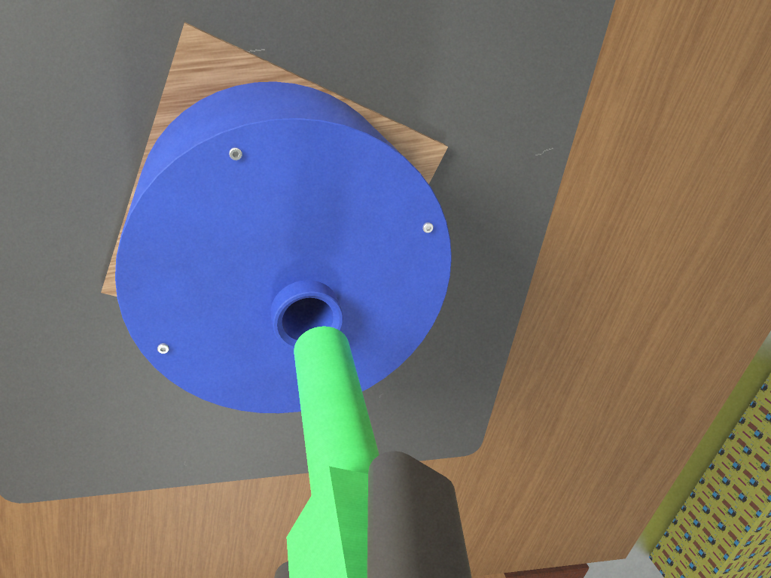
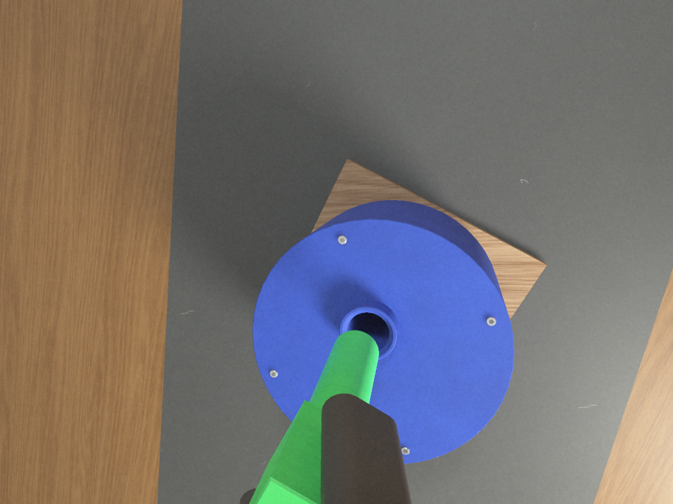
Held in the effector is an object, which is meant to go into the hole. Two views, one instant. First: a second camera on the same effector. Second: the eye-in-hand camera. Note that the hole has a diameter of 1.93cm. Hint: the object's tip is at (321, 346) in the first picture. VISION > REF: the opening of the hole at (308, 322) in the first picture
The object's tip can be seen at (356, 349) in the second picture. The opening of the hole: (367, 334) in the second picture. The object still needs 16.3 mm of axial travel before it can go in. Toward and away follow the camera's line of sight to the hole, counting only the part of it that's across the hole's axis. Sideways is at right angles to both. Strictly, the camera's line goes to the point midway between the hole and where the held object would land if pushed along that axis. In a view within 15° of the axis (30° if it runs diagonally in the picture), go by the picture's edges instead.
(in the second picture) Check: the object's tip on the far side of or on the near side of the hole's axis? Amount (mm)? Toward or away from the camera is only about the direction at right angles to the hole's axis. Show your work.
The second picture: tip at (356, 349), hole at (367, 334)
The first picture: tip at (321, 346), hole at (308, 322)
Let g be the gap along the axis, d the offset away from the second picture's camera, and s the offset to the right in the second picture
s ≈ -1.6 mm
In the second picture it looks 7.7 mm out along the axis: 0.42 g + 0.91 d + 0.01 s = 7.7
In the first picture it looks 9.0 mm out along the axis: 0.56 g - 0.71 d - 0.42 s = 9.0
Solving: g = 16.2 mm, d = 1.0 mm
So: 1.0 mm to the far side
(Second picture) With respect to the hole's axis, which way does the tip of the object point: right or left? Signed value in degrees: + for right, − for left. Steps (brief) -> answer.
Tip at (356, 349)
50 mm back along its center line: (335, 416)
If it were straight, that would be at (327, 414)
The difference has a component of 8.6 px right
At about 3.15 px/mm, that's 8.6 / 3.15 = 2.7 mm
Its tail end leans asin(2.7 / 50) = 3° that way, so its tip points left
So: -3
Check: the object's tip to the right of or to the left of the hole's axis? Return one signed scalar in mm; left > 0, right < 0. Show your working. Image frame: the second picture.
Tip at (356, 349), hole at (367, 334)
Gap along the axis ≈ 16.3 mm
Pushed straight in, it lands at (363, 334)
Its miss has a component of 3.6 px left
Scale that way ≈ 2.24 px/mm
Offset = 3.6 / 2.24 = 1.6 mm
So: 1.6
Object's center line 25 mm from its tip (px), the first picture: (330, 392)
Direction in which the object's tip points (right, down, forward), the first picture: [-0.21, -0.49, 0.85]
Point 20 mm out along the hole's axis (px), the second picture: (359, 353)
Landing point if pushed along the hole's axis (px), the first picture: (313, 321)
